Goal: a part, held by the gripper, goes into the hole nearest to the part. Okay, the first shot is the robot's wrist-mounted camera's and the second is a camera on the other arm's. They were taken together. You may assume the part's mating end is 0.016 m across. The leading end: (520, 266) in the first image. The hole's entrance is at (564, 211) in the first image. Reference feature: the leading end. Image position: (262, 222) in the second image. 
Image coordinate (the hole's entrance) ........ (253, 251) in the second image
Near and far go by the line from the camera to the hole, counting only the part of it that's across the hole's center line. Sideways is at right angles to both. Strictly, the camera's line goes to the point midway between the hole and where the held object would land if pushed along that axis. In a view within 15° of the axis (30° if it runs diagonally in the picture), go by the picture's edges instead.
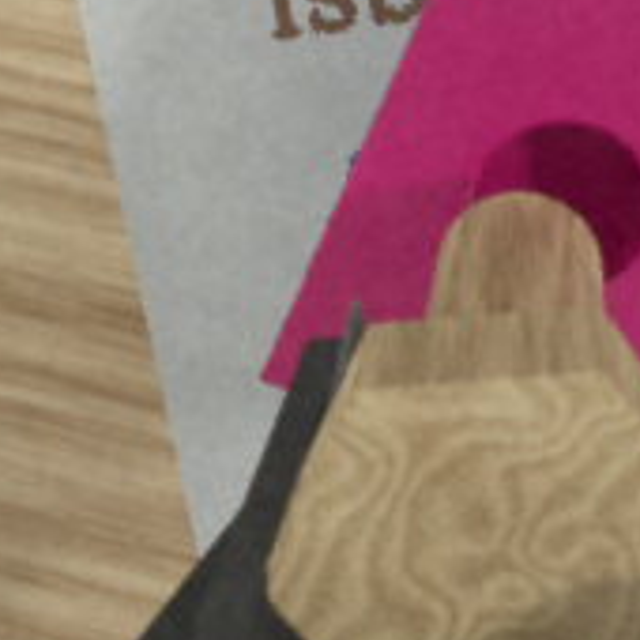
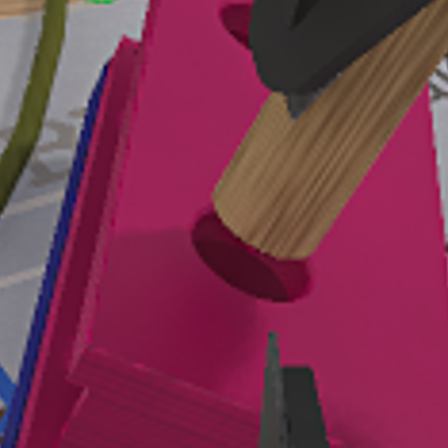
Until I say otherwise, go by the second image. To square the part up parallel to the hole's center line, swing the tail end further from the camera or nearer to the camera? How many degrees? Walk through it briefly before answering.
If it were straight, the part would be seen about 58° from end-on
It's seen about 61° from end-on
Its tail end leans 61 - 58 = 3° further from the camera, so its leading end points nearer to the camera
Answer: Nearer, 3 deg
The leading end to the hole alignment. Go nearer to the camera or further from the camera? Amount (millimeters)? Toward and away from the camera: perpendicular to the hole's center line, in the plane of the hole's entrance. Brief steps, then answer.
The second image: leading end at (262, 222), hole at (253, 251)
The first image: leading end at (520, 266), hole at (564, 211)
Let g be the gap along the axis, d the offset away from the second image's camera, and s the offset to the right in the second image
s ≈ -1.1 mm
In the second image it looks 4.0 mm out along the axis: 0.83 g + 0.55 d = 4.0
In the first image it looks 5.9 mm out along the axis: 0.35 g - 0.77 d + 0.54 s = 5.9
Solving: g = 8.0 mm, d = -4.8 mm
Answer: Further, 4.8 mm
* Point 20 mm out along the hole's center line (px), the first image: (555, 288)
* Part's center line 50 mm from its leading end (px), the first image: (502, 520)
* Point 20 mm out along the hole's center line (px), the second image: (319, 144)
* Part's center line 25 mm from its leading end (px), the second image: (355, 74)
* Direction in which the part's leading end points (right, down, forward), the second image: [-0.41, 0.69, 0.59]
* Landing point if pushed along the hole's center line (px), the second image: (237, 264)
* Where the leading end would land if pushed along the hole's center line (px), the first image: (525, 237)
